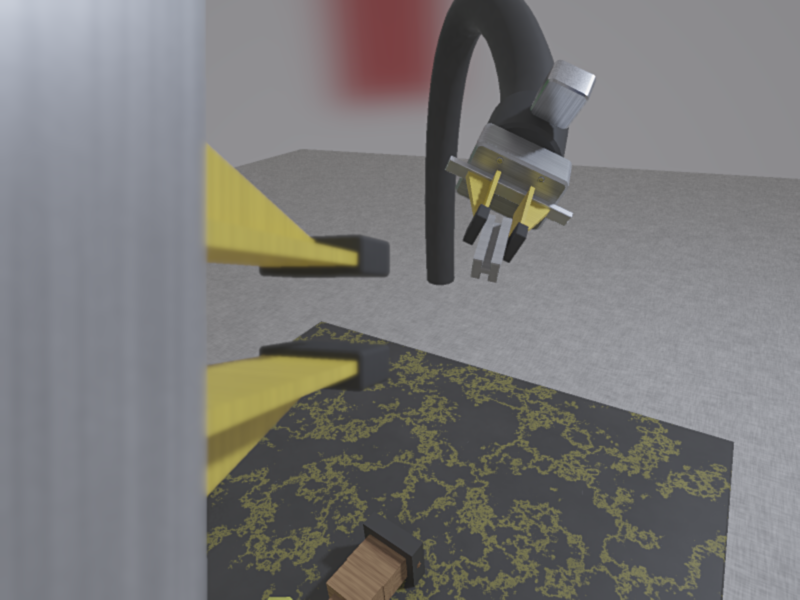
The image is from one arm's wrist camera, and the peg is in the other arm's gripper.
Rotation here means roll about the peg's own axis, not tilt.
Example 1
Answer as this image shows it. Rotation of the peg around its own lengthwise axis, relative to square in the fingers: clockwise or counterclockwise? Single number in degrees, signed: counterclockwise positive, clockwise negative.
16
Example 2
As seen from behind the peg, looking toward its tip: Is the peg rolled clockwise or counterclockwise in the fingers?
clockwise
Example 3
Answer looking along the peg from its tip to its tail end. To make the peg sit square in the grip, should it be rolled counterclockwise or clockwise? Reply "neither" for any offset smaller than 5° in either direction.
clockwise
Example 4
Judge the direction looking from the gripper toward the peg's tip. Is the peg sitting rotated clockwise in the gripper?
yes
